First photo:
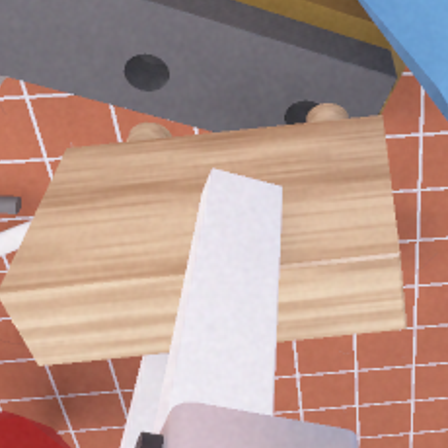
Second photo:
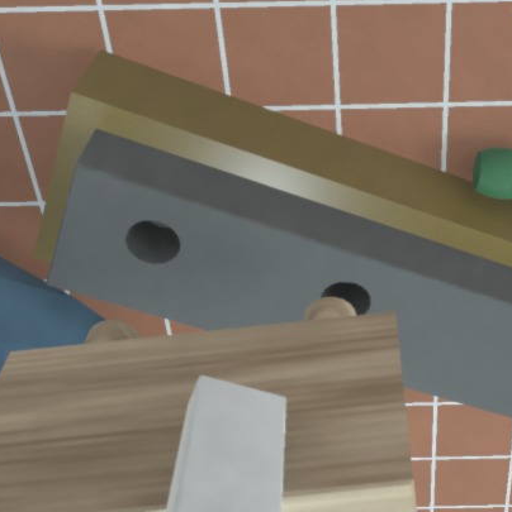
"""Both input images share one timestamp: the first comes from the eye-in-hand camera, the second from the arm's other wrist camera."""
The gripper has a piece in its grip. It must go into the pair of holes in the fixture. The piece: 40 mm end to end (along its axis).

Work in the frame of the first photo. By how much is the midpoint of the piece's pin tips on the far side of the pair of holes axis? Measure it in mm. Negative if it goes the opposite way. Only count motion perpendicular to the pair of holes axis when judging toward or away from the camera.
-1.6
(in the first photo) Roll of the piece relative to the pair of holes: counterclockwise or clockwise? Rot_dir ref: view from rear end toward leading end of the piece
Counterclockwise
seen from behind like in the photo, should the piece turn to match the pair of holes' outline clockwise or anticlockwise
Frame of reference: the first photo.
clockwise
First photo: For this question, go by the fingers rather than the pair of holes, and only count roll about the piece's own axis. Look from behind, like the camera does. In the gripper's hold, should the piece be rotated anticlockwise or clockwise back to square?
It should be rotated clockwise by 28 degrees.
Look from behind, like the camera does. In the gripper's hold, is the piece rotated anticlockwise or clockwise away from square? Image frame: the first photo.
It's rotated anticlockwise by 28 degrees.
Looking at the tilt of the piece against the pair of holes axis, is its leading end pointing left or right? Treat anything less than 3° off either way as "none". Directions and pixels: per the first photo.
none
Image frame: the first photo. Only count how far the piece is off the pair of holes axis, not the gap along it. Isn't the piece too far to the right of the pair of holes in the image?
Yes
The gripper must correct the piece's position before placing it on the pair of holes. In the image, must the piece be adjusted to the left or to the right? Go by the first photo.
To the left
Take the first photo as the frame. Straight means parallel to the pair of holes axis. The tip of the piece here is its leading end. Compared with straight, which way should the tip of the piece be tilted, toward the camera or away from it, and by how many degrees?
Away from the camera, 3°
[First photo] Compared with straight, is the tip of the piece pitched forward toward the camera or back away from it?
The tip is pitched forward toward the camera.
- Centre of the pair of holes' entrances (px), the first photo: (228, 96)
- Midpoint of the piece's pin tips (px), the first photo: (239, 127)
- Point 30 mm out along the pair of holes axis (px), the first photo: (212, 197)
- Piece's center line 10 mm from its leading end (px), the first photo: (233, 163)
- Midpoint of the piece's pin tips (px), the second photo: (222, 326)
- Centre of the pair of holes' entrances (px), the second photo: (251, 272)
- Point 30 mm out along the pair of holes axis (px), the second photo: (227, 408)
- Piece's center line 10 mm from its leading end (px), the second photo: (214, 370)
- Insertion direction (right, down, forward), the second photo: [-0.01, -0.55, 0.83]
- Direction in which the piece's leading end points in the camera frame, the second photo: [-0.04, -0.52, 0.85]
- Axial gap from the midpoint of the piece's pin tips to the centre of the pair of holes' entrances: 12.2 mm
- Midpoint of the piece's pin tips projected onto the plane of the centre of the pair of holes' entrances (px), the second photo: (233, 277)
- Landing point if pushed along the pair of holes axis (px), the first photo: (243, 91)
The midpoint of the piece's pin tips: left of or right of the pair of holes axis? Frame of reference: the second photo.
Left
